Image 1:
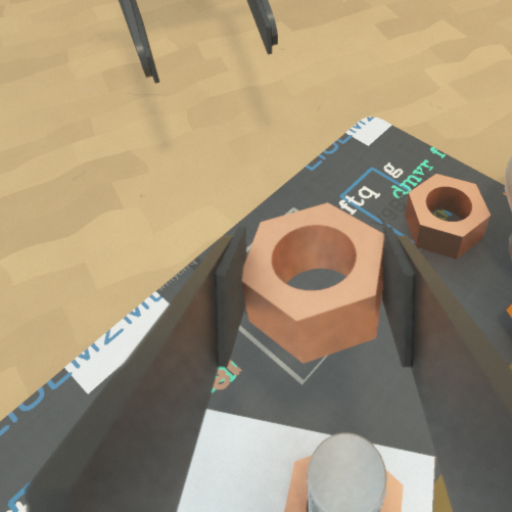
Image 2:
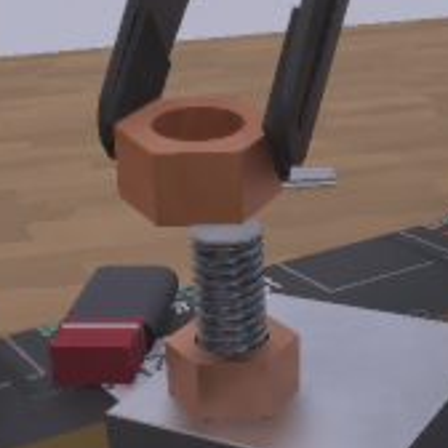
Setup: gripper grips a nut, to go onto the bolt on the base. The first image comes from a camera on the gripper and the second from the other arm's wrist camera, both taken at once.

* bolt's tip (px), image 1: [347, 473]
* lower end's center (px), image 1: [318, 299]
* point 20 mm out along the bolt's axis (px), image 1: [350, 444]
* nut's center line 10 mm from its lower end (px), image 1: [315, 274]
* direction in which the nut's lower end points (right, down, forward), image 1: [0.07, 0.78, 0.62]
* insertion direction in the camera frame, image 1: [0.00, 0.71, 0.70]
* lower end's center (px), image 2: [200, 194]
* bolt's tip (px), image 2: [225, 228]
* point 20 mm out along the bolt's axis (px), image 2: [221, 154]
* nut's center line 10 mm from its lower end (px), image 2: [198, 153]
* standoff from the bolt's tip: 20.7 mm
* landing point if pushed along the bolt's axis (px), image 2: [205, 279]
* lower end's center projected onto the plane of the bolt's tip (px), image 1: [318, 337]
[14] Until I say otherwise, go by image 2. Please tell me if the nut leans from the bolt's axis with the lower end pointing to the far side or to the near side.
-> far side
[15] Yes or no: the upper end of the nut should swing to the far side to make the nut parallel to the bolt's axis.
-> yes
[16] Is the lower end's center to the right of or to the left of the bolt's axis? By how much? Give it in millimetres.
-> 5.7 mm left
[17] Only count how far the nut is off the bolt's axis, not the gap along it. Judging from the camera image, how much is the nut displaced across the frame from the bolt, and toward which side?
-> 5.7 mm toward the left
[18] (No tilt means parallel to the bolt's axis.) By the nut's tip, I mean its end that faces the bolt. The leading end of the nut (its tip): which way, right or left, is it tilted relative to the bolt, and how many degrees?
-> Left, 2°
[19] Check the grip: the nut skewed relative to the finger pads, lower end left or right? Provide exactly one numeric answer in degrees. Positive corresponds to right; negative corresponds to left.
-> -4
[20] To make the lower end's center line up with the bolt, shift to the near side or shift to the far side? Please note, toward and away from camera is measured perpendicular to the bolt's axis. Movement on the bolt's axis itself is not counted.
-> far side
